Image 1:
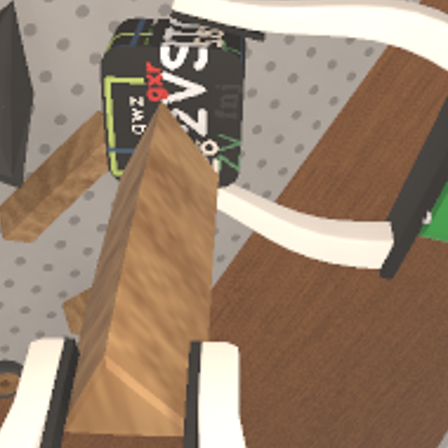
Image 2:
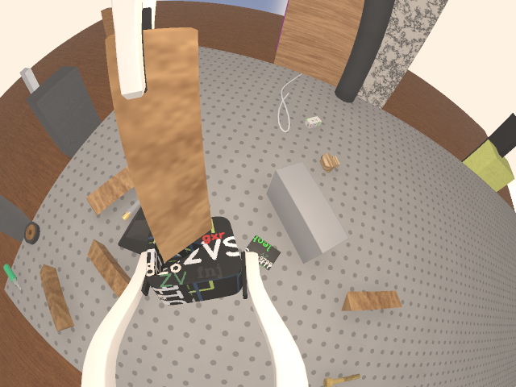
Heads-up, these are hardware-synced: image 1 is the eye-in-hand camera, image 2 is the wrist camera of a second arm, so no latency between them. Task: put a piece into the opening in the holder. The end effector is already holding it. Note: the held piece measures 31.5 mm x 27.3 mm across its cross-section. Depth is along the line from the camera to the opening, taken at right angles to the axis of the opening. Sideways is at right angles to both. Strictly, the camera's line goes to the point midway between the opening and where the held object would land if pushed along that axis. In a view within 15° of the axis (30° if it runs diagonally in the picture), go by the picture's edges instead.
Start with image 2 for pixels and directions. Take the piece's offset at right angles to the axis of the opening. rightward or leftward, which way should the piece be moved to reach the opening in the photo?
leftward
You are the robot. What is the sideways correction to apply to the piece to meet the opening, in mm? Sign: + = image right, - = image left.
-7.1 mm
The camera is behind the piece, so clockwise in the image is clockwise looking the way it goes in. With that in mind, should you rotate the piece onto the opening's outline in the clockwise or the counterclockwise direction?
Rotate it in the clockwise direction.
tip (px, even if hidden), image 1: (167, 149)
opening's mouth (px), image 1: (170, 152)
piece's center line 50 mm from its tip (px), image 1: (145, 262)
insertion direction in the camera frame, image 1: [-0.07, -0.57, 0.82]
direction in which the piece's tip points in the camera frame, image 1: [-0.07, -0.57, 0.82]
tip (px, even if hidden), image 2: (179, 236)
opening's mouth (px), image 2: (170, 249)
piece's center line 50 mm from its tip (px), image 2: (157, 150)
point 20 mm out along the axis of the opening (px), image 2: (161, 224)
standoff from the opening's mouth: 9.9 mm
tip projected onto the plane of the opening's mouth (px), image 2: (183, 248)
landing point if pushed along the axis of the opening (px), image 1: (170, 132)
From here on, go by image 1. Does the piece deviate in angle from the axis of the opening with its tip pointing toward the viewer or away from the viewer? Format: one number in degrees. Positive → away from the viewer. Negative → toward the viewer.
0
